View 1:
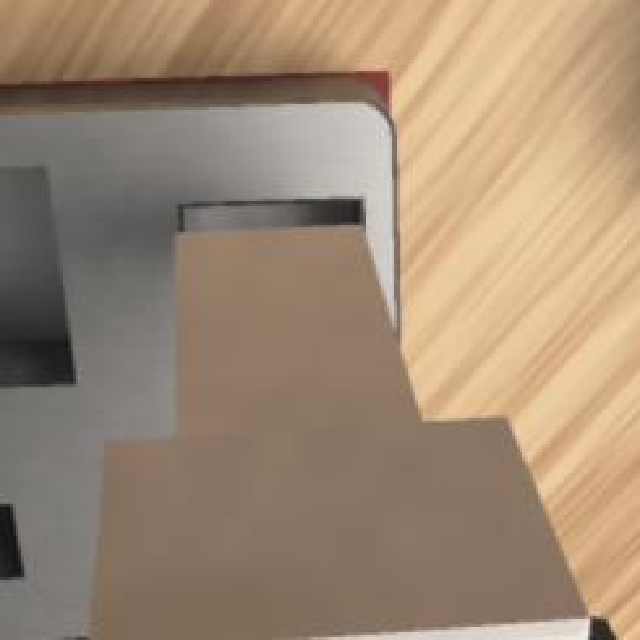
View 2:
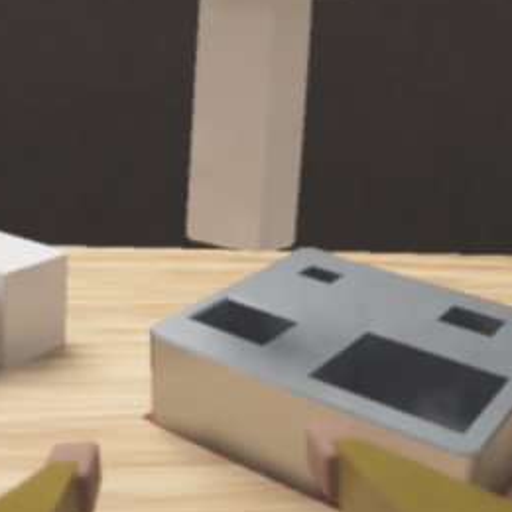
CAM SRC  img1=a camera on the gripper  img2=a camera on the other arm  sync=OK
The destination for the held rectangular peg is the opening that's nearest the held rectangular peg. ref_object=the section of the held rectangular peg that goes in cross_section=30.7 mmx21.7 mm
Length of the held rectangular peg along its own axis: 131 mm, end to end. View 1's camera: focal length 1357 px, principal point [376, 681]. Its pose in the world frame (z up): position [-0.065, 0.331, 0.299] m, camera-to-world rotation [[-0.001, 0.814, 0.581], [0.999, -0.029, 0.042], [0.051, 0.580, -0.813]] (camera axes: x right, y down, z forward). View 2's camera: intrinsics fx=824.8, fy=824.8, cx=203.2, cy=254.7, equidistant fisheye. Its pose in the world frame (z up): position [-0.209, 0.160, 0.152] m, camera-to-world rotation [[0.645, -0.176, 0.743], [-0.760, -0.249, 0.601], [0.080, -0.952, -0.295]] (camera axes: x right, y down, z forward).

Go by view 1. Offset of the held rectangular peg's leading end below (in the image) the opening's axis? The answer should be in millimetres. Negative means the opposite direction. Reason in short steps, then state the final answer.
Tip at [272, 289], opening at [275, 271]
Gap along the axis ≈ 31.2 mm
Pushed straight in, it lands at [275, 251]
Its miss has a component of 19.5 px up in the image
Scale that way ≈ 5.39 px/mm
Offset = 19.5 / 5.39 = 3.6 mm
Answer: -3.6

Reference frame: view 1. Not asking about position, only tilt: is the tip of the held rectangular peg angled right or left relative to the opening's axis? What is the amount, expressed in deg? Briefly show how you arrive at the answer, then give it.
Tip at [272, 289]
50 mm back along its center line: [292, 427]
If it were straight, that would be at [265, 373]
The difference has a component of 24.2 px right
At about 7.2 px/mm, that's 24.2 / 7.2 = 3.4 mm
Its tail end leans asin(3.4 / 50) = 4° that way, so its tip points left
Answer: left, 4°

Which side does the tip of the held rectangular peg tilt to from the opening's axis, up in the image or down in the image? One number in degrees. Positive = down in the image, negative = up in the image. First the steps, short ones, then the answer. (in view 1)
Tip at [272, 289]
50 mm back along its center line: [292, 427]
If it were straight, that would be at [265, 373]
The difference has a component of 55.4 px down in the image
At about 7.02 px/mm, that's 55.4 / 7.02 = 7.9 mm
Its tail end leans asin(7.9 / 50) = 9° that way, so its tip points up in the image
Answer: -9

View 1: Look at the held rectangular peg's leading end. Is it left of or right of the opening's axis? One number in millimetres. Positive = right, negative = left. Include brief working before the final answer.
Tip at [272, 289], opening at [275, 271]
Gap along the axis ≈ 31.2 mm
Pushed straight in, it lands at [275, 251]
Its miss has a component of 1.1 px right
Scale that way ≈ 5.26 px/mm
Offset = 1.1 / 5.26 = 0.2 mm
Answer: 0.2
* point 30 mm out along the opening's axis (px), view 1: [272, 309]
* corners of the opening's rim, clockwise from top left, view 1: [182, 209], [359, 202], [363, 330], [194, 337]
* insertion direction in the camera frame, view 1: [-0.05, -0.48, 0.87]
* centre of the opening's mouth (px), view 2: [244, 319]
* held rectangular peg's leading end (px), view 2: [239, 242]
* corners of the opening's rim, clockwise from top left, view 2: [189, 317], [228, 296], [299, 320], [261, 344]
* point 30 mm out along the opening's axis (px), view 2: [246, 243]
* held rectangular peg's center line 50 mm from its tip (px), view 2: [249, 99]
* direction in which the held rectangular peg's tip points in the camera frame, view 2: [-0.06, 0.97, 0.22]
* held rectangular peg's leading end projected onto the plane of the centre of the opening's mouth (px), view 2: [237, 322]

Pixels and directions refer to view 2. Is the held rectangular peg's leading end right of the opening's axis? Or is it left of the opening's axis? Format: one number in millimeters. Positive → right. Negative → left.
-2.4

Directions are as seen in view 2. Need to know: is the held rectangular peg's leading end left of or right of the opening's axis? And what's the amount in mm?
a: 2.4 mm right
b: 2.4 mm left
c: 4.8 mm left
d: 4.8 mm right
b
